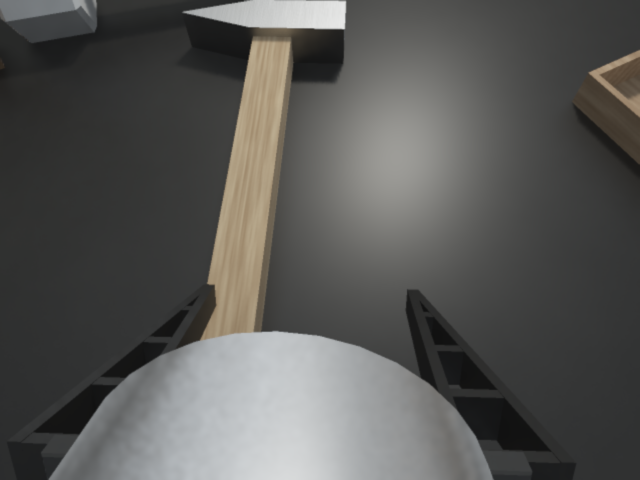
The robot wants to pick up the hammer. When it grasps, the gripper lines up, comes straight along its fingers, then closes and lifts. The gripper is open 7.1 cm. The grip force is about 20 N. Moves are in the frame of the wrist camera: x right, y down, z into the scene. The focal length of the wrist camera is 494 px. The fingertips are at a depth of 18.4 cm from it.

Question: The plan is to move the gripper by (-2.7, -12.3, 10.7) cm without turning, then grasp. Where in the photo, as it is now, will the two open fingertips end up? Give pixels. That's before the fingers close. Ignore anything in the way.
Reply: (209, 67) and (329, 68)

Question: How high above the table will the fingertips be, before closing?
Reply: 1.2 cm

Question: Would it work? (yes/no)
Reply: yes

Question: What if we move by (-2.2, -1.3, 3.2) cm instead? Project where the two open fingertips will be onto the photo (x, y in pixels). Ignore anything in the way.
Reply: (181, 257) and (343, 261)

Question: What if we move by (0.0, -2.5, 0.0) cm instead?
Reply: (215, 227) and (406, 231)
